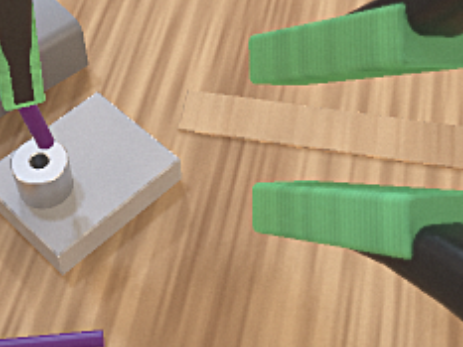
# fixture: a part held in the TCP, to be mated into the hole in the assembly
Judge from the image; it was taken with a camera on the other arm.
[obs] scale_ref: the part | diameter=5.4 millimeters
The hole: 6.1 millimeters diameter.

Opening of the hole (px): [39, 160]
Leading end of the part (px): [45, 142]
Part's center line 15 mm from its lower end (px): [31, 115]
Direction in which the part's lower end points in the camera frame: [0.12, 0.56, 0.82]
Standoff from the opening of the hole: 15.2 mm
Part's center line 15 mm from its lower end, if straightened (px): [38, 111]
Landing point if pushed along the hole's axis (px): [53, 171]
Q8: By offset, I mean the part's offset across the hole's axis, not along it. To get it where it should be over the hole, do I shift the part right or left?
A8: left
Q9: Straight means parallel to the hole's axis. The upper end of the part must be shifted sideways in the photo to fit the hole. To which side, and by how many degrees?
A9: Right, 8°
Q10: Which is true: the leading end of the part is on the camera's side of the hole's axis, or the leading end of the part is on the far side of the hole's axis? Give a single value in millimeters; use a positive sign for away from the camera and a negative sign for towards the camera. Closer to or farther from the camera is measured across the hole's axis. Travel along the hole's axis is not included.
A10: -5.7
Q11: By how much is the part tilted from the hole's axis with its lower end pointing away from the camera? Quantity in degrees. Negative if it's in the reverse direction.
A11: 3
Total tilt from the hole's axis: 8°
